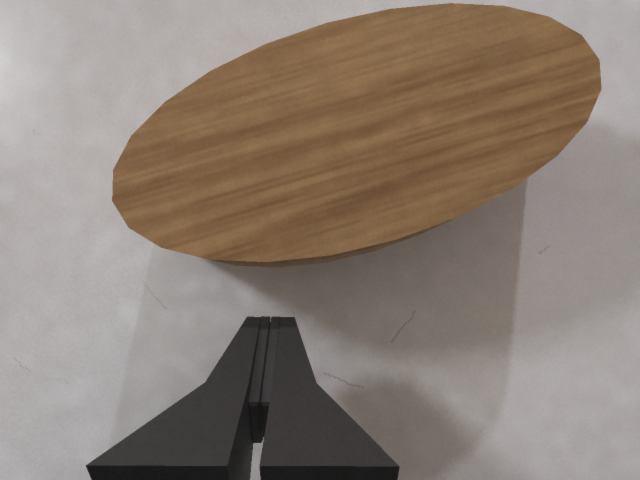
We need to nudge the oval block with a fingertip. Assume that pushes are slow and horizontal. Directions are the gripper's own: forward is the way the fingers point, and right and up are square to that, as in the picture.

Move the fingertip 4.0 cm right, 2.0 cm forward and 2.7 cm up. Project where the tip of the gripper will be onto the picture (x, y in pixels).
(435, 195)

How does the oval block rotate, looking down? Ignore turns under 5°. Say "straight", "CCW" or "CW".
CCW

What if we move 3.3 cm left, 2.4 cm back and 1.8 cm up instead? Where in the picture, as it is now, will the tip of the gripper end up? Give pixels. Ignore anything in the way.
(65, 352)

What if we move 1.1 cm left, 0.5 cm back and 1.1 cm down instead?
(224, 383)

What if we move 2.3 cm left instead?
(175, 333)
